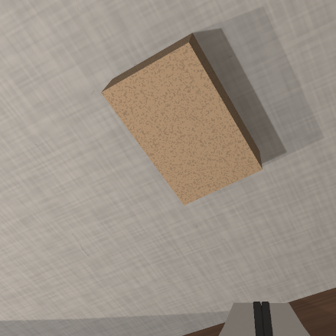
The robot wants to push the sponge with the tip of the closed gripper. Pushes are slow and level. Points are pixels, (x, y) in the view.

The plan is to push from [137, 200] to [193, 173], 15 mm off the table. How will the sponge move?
It slides, and turns counterclockwise by about 20° (seen from above).

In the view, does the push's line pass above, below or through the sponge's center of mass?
Below it

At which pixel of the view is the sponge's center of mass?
[187, 124]

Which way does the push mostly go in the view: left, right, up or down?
right
